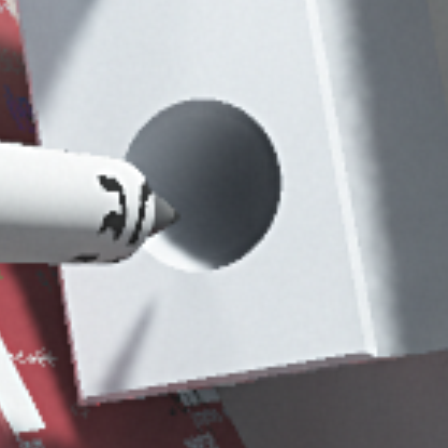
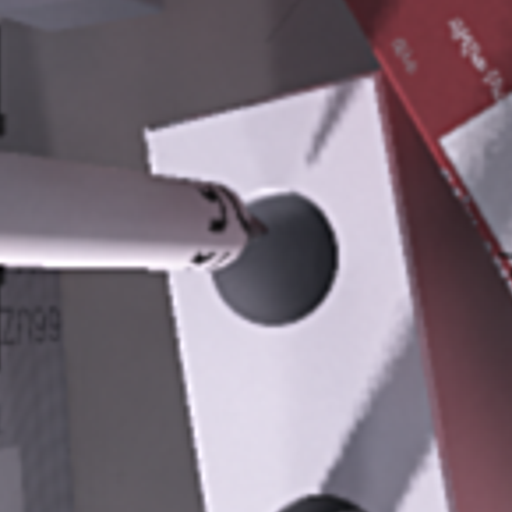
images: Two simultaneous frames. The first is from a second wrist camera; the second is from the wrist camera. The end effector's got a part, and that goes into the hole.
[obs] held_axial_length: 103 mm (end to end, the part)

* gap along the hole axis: 4.7 mm
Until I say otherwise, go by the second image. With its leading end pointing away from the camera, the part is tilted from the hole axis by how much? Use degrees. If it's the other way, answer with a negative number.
0
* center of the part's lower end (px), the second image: (264, 229)
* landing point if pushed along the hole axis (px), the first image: (192, 218)
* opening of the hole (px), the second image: (272, 257)
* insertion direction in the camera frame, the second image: [0.47, 0.00, 0.88]
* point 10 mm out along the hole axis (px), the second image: (243, 256)
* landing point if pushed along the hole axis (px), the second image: (278, 230)
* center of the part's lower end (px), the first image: (176, 216)
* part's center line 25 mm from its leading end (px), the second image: (185, 223)
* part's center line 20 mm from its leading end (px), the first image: (97, 210)
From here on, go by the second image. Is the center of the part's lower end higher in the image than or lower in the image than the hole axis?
higher
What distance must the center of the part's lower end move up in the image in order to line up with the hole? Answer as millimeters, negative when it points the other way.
-3.5
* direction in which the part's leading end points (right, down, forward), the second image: [0.47, 0.00, 0.88]
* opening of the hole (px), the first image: (199, 185)
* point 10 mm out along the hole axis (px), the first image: (163, 180)
